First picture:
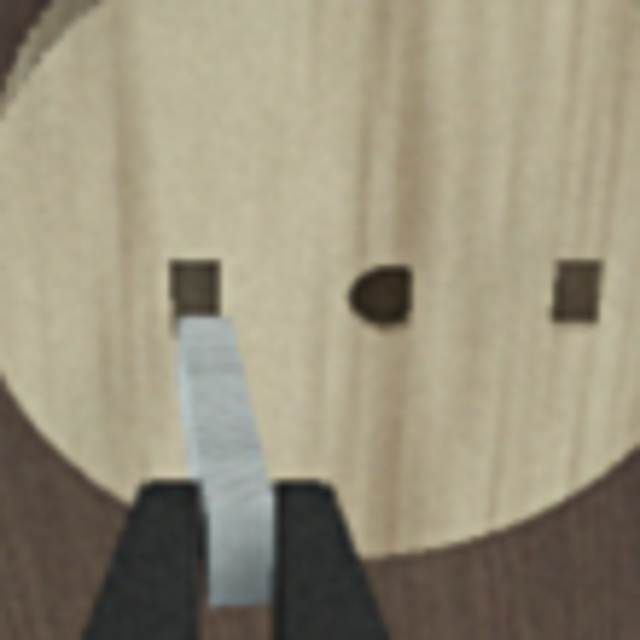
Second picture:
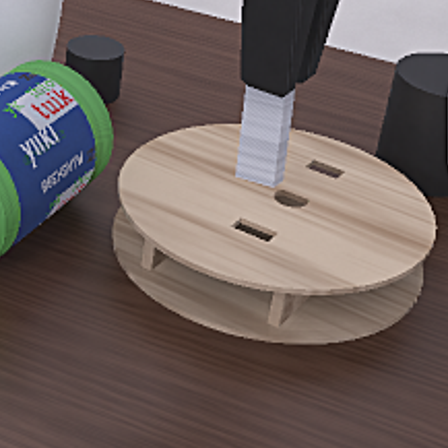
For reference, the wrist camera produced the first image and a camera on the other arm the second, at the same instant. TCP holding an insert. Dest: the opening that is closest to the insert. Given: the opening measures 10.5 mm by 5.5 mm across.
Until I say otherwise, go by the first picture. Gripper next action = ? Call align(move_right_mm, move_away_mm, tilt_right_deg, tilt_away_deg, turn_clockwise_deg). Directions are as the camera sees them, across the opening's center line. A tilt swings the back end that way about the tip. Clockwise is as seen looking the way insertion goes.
align(-1.2, 1.7, -6, 6, 0)

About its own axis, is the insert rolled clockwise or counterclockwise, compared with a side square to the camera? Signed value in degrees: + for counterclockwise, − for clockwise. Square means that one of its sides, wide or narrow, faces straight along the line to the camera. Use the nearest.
-8
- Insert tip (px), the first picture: (205, 362)
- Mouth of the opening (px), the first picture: (195, 300)
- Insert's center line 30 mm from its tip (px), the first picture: (238, 542)
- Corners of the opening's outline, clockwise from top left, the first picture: (168, 258), (222, 259), (222, 340), (170, 340)
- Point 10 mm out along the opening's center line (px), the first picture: (193, 355)
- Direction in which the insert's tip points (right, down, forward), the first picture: [-0.11, -0.26, 0.96]
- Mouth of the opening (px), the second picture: (254, 229)
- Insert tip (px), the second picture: (259, 178)
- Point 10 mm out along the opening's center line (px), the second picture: (260, 195)
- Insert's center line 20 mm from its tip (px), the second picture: (268, 101)
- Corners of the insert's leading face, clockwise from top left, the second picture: (235, 176), (245, 170), (283, 181), (273, 187)
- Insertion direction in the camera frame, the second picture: [-0.05, 0.85, 0.52]
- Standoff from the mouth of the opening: 13.6 mm
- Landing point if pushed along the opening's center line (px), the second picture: (250, 225)
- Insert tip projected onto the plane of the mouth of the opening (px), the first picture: (207, 287)
